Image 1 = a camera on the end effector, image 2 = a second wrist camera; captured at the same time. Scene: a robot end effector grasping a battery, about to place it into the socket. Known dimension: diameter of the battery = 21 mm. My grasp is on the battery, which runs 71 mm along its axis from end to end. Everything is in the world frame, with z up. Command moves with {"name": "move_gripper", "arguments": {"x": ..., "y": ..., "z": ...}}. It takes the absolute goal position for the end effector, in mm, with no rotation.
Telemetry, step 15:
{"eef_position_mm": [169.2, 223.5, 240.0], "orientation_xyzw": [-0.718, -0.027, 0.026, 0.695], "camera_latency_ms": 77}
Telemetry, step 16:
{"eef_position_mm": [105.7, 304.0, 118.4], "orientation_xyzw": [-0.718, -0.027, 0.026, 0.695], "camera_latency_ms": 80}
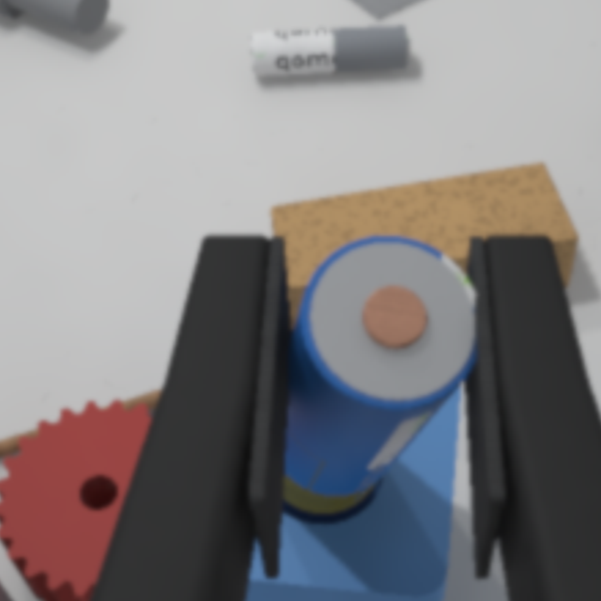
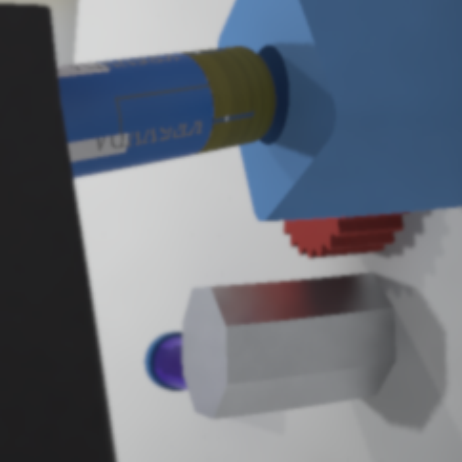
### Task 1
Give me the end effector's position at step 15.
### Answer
[169.2, 223.5, 240.0]

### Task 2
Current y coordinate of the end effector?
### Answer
304.0 mm
